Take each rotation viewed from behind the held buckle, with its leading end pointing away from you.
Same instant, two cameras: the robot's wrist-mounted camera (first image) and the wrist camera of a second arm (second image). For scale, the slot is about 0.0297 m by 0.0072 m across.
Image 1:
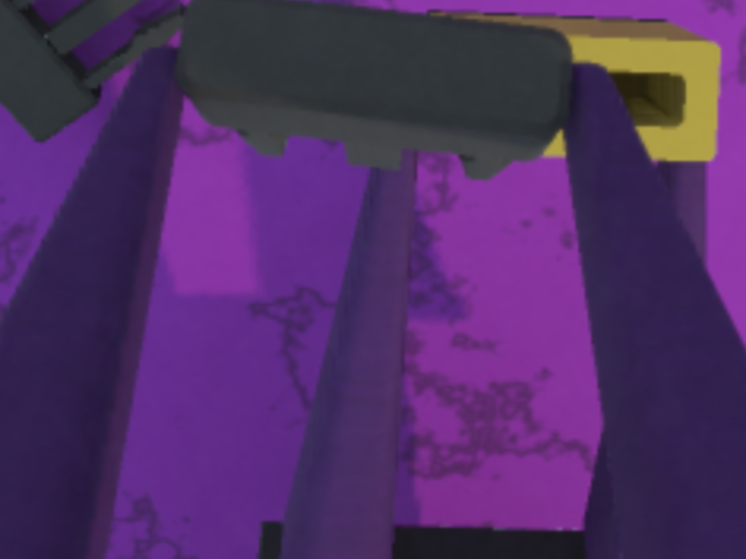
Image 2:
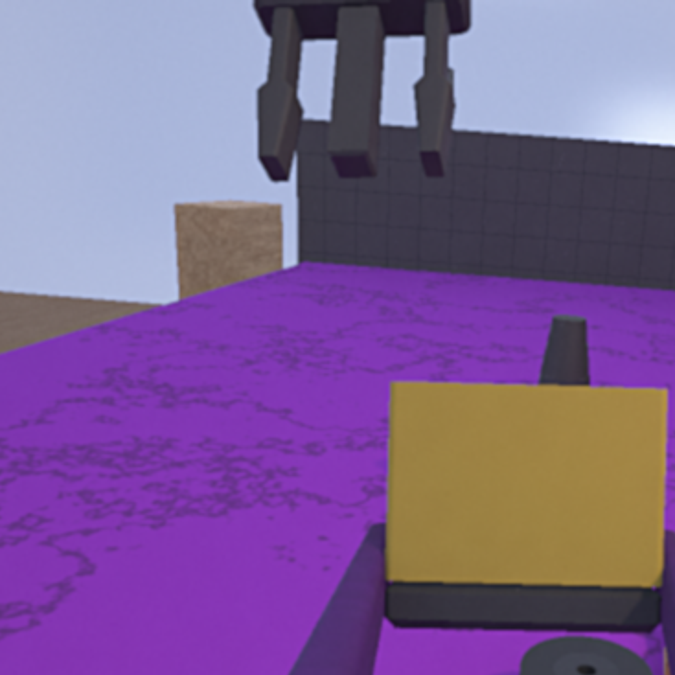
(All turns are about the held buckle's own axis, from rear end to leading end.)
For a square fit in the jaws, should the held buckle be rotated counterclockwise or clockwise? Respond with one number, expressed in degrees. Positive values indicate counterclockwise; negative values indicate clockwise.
5

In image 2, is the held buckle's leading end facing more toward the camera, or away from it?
toward
